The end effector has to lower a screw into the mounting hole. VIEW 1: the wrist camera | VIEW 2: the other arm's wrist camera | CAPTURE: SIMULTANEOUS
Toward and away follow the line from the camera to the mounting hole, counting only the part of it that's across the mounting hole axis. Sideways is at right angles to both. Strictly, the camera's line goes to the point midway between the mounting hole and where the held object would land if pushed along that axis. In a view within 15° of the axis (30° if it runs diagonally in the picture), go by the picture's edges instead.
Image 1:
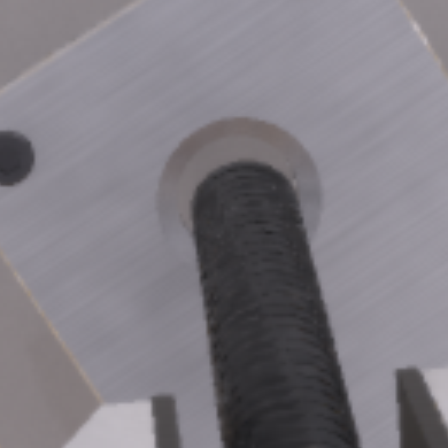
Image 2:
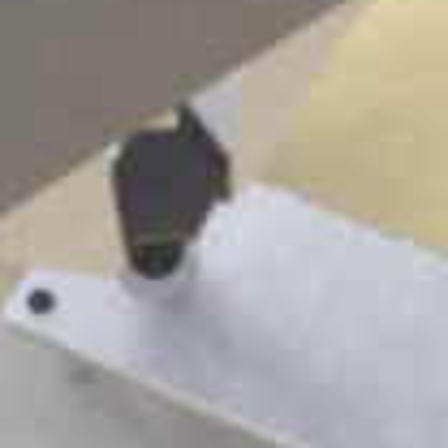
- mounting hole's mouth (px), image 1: (240, 200)
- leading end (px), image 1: (244, 206)
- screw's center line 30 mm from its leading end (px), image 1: (280, 394)
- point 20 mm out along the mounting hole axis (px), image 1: (259, 239)
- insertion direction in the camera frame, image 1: [-0.08, -0.05, 1.00]
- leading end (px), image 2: (155, 254)
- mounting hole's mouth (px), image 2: (157, 263)
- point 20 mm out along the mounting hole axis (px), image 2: (140, 210)
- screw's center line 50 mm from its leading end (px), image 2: (163, 188)
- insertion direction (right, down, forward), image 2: [0.01, 0.44, 0.90]
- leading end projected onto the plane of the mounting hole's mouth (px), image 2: (158, 262)
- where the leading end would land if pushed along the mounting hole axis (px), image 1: (241, 200)
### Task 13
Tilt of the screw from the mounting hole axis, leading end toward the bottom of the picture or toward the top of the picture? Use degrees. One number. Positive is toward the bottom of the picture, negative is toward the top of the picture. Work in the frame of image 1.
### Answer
-18.8
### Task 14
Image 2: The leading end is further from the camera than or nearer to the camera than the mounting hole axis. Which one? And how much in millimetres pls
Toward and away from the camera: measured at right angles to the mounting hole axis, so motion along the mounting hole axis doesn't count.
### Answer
0 mm
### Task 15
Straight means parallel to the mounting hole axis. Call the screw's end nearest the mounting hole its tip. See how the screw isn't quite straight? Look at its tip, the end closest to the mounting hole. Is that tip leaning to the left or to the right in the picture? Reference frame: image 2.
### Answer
Left
